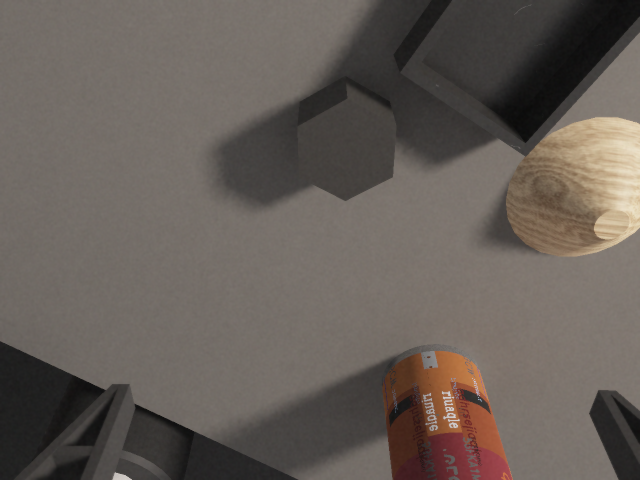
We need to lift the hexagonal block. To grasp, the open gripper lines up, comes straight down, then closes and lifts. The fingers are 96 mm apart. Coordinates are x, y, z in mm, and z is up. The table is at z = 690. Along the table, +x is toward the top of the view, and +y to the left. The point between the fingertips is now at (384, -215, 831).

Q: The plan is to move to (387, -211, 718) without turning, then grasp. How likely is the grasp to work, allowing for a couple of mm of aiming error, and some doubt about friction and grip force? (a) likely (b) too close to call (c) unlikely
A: c

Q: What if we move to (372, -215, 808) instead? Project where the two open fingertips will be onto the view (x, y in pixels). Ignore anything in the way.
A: (165, 359) and (546, 364)

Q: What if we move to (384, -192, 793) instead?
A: (82, 284) and (448, 289)

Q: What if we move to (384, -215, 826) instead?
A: (138, 380) and (585, 385)
